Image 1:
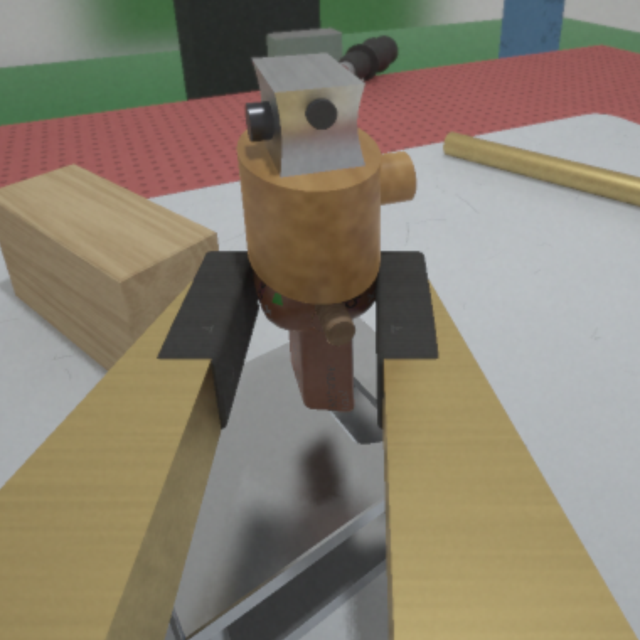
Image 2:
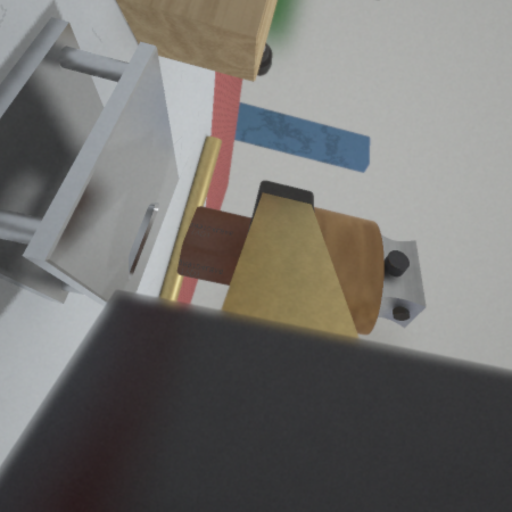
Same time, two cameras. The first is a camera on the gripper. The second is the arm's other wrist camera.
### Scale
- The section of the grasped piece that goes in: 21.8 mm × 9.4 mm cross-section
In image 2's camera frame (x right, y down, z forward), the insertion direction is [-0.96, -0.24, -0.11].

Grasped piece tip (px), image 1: [318, 379]
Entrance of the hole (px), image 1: [359, 408]
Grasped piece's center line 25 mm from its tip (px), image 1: [314, 281]
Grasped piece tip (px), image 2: [189, 233]
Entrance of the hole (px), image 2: [142, 235]
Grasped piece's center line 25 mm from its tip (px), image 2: [275, 252]
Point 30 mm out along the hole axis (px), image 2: [241, 257]
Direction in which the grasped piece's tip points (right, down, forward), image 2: [-0.96, -0.24, -0.11]
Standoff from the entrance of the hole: 14 mm
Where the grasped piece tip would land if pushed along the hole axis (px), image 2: [138, 221]
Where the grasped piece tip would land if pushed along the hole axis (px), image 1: [321, 427]
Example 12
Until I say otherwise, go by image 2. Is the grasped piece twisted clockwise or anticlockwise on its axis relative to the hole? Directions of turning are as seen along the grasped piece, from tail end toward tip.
Clockwise
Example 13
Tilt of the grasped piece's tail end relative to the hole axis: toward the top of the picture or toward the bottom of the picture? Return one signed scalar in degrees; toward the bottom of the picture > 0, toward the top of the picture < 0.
0.0
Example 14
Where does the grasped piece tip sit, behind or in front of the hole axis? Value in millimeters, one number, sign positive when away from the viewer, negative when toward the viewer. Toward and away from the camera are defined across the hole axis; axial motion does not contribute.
-9
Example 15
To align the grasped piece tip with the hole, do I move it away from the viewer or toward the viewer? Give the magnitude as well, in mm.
Away, 9 mm
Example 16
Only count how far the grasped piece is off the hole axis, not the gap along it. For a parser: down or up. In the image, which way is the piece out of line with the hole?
up
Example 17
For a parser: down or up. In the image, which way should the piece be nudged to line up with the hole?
down
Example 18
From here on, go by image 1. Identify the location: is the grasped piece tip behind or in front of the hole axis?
In front
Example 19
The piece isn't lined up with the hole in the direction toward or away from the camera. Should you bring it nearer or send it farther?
Farther
